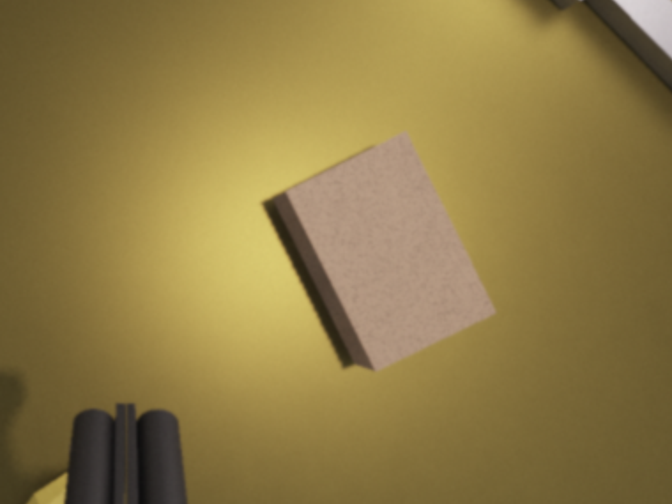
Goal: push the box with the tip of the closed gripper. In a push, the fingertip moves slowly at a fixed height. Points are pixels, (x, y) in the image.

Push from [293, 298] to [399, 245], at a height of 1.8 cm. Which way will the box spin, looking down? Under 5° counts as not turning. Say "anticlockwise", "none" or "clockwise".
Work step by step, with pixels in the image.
In the image, it goes mostly right.
The center of mass is at [379, 253]. Projected to the push's height, it's at [385, 252].
The push's line passes through the center of mass.
Pushing right, through the center of mass, slides it with almost no turn.
Answer: none
